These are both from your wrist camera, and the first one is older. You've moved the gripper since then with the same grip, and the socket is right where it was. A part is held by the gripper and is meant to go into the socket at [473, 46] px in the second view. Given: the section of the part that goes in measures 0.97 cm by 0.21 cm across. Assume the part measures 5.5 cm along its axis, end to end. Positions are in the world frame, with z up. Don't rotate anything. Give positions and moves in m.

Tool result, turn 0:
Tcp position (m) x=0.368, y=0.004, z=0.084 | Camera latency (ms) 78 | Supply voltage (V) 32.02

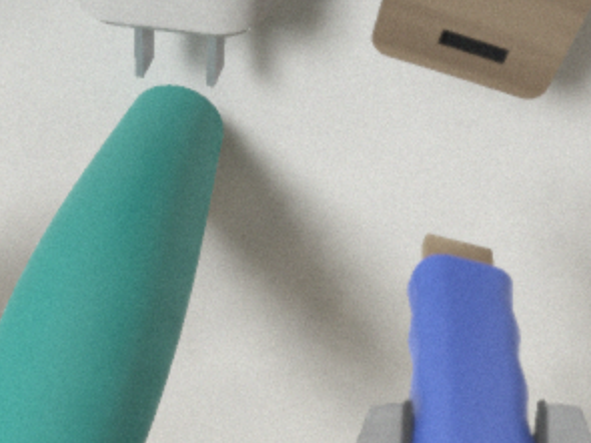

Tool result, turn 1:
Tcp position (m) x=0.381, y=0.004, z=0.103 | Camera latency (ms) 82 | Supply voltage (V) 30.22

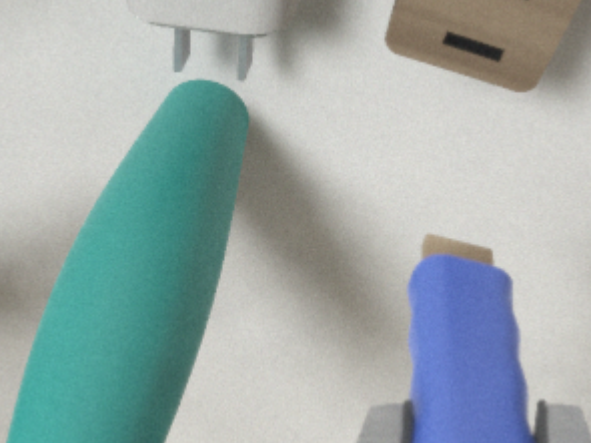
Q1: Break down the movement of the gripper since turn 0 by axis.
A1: x=0.013, y=0.000, z=0.019

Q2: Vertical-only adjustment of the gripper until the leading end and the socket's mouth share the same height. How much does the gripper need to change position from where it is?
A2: x=0.000, y=0.000, z=-0.048

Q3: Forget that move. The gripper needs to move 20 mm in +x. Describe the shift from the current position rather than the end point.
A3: x=0.020, y=0.000, z=0.000

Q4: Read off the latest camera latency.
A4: 82 ms
